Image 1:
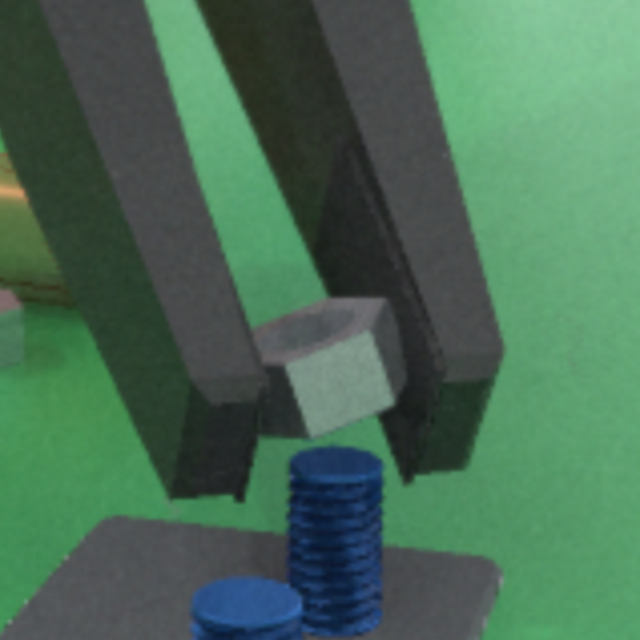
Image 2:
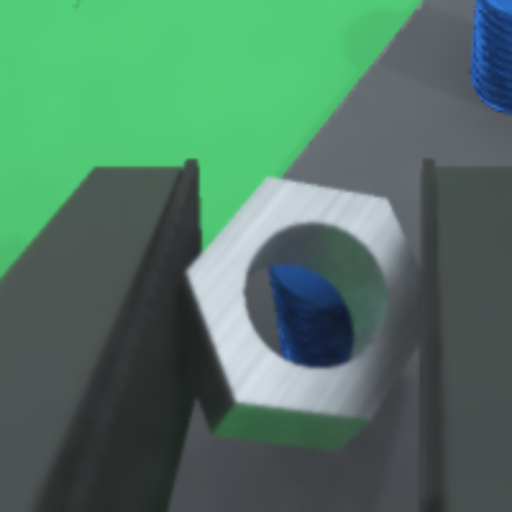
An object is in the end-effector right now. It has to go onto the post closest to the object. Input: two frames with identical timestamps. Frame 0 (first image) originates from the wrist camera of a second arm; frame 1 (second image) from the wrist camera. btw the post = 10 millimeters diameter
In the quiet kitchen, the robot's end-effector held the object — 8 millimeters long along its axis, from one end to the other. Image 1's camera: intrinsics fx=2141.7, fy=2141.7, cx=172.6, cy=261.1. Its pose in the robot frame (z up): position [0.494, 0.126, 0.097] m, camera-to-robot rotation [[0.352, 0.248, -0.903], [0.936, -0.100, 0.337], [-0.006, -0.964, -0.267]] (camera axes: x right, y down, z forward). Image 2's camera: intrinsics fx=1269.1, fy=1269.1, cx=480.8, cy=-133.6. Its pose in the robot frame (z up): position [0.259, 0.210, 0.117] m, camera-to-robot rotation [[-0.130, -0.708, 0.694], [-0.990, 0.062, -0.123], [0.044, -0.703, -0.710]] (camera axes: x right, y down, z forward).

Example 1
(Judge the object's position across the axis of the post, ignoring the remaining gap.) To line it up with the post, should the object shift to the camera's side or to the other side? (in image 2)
the other side

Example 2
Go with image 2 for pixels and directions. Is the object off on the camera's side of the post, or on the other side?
the camera's side

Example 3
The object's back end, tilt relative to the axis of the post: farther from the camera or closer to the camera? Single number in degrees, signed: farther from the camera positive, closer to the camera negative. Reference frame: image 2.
-8.6

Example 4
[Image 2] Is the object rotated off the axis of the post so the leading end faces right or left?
left

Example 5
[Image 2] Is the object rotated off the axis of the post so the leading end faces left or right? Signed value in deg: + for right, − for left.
-17.1
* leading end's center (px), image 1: [331, 404]
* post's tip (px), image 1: [335, 461]
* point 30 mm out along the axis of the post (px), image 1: [340, 169]
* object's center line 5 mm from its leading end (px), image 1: [316, 361]
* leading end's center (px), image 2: [287, 332]
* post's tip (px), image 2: [327, 249]
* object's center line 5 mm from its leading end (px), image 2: [304, 309]
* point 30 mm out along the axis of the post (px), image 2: [307, 25]
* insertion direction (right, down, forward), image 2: [-0.04, 0.70, 0.71]
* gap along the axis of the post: 3 mm
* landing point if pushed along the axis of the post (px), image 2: [289, 349]
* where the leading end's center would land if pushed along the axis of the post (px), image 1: [331, 431]
